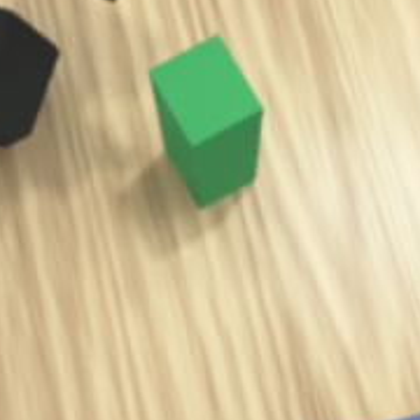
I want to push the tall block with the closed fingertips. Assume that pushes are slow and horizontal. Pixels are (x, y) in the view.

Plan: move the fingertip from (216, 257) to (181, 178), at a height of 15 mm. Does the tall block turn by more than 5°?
Yes.
